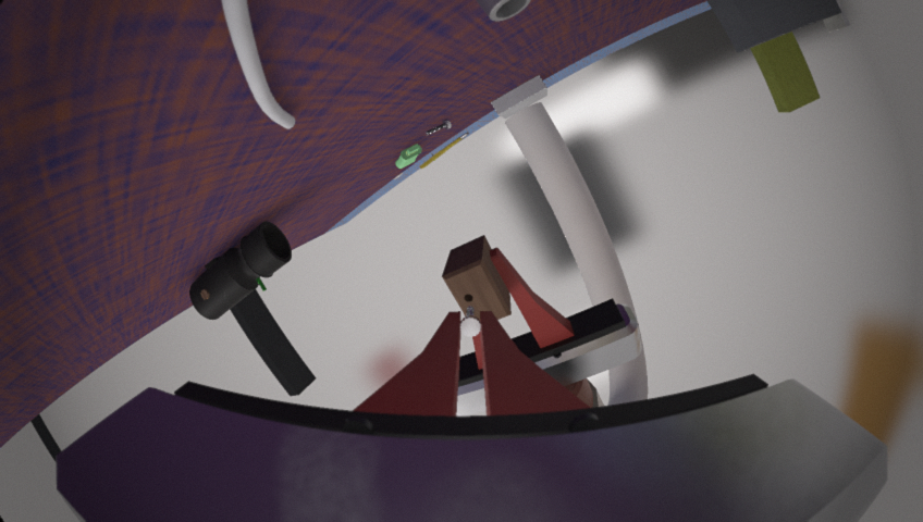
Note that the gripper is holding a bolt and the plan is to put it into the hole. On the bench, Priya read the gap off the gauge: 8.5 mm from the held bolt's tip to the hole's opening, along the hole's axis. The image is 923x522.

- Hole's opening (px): (468, 298)
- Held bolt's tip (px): (470, 309)
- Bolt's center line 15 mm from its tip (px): (470, 323)
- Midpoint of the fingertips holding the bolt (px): (470, 320)
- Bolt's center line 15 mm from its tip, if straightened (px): (467, 331)
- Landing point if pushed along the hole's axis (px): (471, 298)
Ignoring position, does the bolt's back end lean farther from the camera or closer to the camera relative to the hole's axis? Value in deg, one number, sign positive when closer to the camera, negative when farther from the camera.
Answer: 14
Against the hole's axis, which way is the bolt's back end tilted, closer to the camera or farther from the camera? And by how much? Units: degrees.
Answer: Closer, 14°
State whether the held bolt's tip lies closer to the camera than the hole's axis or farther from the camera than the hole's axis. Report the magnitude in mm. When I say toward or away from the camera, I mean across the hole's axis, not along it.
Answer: 0 mm
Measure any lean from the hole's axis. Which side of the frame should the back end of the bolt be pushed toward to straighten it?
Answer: Left
